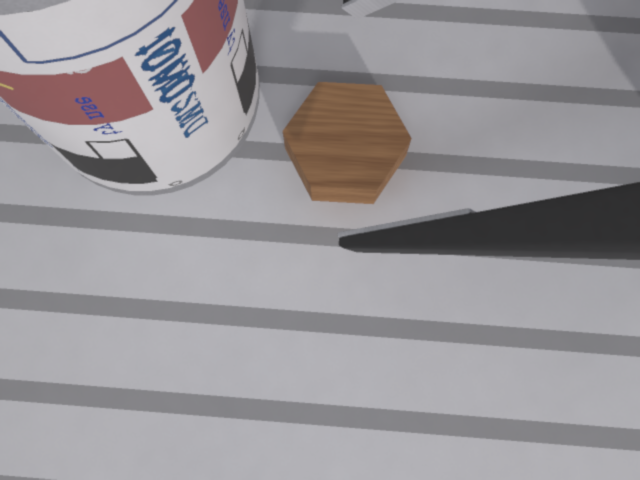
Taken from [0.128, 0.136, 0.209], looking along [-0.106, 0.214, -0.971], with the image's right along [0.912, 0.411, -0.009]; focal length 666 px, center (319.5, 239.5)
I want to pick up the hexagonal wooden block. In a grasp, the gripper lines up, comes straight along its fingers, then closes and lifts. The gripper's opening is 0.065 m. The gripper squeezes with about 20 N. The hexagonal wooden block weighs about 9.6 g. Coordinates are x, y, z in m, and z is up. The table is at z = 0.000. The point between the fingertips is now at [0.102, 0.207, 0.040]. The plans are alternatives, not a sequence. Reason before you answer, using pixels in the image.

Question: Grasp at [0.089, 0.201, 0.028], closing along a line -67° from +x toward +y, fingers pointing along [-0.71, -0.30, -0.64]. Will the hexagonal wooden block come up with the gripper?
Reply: Open fingertips: [292, 244] and [299, 36]
Their height above the table: 0.028 m
Way in: clear.
Between the pads: nothing. They close 0.013 m to the side of it.
Answer: No

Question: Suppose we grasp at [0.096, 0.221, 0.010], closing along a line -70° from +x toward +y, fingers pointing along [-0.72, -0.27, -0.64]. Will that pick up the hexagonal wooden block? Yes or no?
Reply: Open fingertips: [338, 211] and [350, 24]
Their height above the table: 0.010 m
Way in: clear.
The fingers overlap it by 0.012 m from their tips.
Width at the pads: 0.035 m
Once gripped, the pads press on it head-on.
Weight: about 9.6 g
Center of mass: [346, 143]
The pads can hold that.
Answer: Yes

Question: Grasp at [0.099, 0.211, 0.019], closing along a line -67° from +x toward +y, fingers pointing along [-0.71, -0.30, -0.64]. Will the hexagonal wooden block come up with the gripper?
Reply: Open fingertips: [337, 236] and [341, 37]
Their height above the table: 0.019 m
Way in: clear.
Between the pads: nothing. They close 0.002 m to the side of it.
Answer: No.
